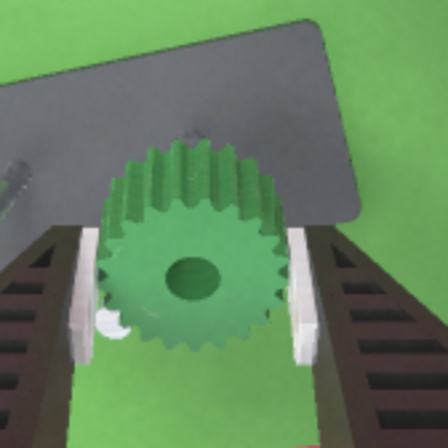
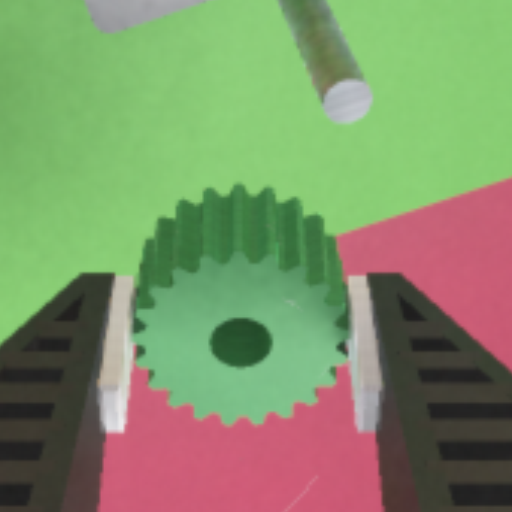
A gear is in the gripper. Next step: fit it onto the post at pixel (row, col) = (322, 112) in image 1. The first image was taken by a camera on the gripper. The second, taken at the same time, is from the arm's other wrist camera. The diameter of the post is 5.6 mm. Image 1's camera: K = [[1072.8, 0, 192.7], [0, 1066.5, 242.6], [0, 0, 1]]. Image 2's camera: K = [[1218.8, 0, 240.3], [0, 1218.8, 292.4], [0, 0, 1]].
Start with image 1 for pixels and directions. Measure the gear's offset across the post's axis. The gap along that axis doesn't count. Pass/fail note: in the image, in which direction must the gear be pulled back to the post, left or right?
Left

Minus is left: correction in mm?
-4.8 mm

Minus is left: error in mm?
4.8 mm

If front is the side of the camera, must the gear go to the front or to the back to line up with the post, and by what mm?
To the back, 23.6 mm.

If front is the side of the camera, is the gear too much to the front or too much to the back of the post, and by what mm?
Too much to the front, 23.6 mm.

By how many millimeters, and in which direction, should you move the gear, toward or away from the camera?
23.6 mm away from the camera

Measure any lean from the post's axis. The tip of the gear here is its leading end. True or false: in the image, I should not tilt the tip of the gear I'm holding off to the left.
True

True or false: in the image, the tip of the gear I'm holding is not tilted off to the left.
False
